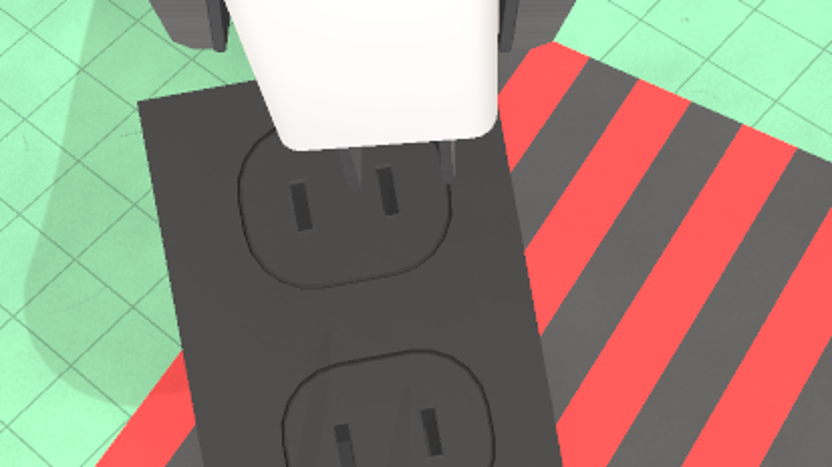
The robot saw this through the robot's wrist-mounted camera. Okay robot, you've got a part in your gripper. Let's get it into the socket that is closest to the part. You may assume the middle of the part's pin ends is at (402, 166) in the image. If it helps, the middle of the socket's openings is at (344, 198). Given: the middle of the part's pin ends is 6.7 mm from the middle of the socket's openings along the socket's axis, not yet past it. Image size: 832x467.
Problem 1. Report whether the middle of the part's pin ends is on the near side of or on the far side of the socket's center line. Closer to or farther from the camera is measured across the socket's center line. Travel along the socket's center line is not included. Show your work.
Tip at (402, 166), socket at (344, 198)
Gap along the axis ≈ 6.7 mm
Pushed straight in, it lands at (400, 187)
Its miss has a component of 12.3 px to the far side
Scale that way ≈ 6.96 px/mm
Offset = 12.3 / 6.96 = 1.8 mm
So: far side

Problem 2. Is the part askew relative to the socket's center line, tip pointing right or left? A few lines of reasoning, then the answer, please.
Tip at (402, 166)
20 mm back along its center line: (384, 71)
If it were straight, that would be at (409, 87)
The difference has a component of 25.2 px left
At about 8.72 px/mm, that's 25.2 / 8.72 = 2.9 mm
Its rear end leans asin(2.9 / 20) = 8° that way, so its tip points right
So: right

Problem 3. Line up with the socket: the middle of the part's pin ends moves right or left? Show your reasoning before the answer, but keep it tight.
Tip at (402, 166), socket at (344, 198)
Gap along the axis ≈ 6.7 mm
Pushed straight in, it lands at (400, 187)
Its miss has a component of 55.2 px right
Scale that way ≈ 6.94 px/mm
Offset = 55.2 / 6.94 = 8.0 mm
So: left

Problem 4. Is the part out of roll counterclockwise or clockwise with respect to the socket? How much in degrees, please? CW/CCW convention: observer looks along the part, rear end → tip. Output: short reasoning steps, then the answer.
Across its tip, its midline runs from (350, 169) to (454, 162)
Matched to the socket, that would run from (351, 178) to (453, 153)
So it's rolled about 10° clockwise
So: 10 degrees clockwise

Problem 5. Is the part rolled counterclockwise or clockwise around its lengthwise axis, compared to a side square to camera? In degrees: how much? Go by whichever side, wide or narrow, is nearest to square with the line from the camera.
10 degrees clockwise

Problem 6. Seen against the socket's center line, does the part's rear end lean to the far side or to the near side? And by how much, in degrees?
6 degrees to the far side
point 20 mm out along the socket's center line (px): (341, 130)
